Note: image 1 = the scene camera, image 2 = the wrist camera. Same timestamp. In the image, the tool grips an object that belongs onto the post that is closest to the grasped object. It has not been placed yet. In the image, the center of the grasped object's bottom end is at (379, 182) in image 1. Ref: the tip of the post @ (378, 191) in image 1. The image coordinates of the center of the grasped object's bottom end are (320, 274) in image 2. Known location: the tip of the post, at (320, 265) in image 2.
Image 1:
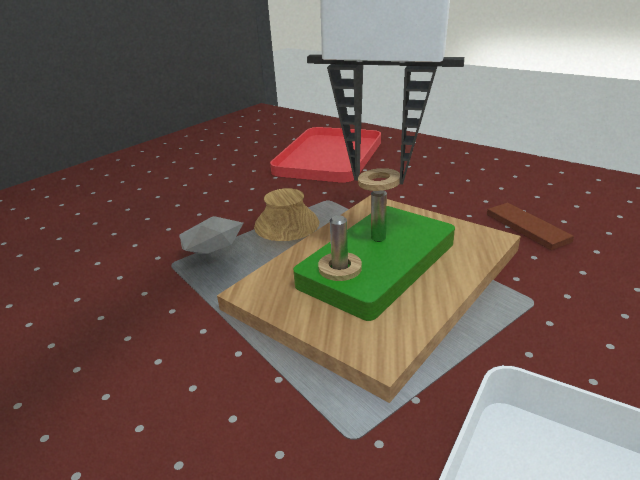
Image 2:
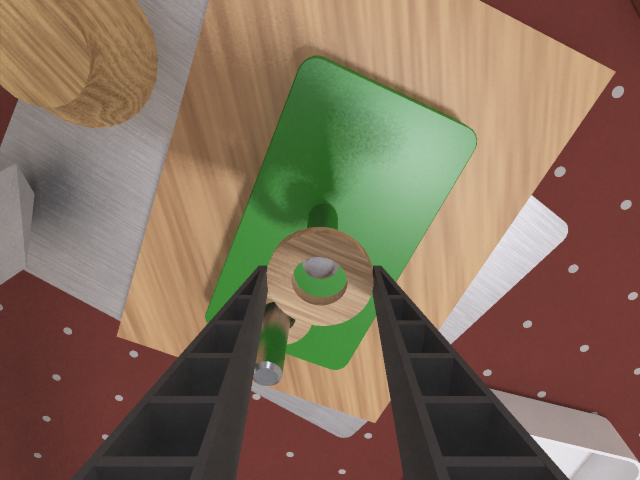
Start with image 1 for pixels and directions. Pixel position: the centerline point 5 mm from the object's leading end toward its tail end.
(379, 177)

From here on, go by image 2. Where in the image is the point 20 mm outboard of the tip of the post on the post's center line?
(319, 293)

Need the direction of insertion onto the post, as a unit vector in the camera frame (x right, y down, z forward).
[0.02, -0.43, 0.90]

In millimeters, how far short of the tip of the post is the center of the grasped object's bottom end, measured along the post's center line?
9 mm

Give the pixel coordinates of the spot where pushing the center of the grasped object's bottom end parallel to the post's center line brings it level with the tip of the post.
(321, 262)

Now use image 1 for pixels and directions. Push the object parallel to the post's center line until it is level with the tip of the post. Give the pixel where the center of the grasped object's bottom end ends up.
(379, 190)

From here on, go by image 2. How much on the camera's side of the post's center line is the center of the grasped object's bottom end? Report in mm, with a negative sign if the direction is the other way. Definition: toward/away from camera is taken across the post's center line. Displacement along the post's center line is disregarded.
+1

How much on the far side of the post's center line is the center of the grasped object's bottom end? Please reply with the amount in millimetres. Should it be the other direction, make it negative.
-1

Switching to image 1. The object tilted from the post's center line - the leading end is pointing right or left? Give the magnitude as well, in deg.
Right, 4°

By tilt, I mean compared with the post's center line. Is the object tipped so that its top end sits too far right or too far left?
left
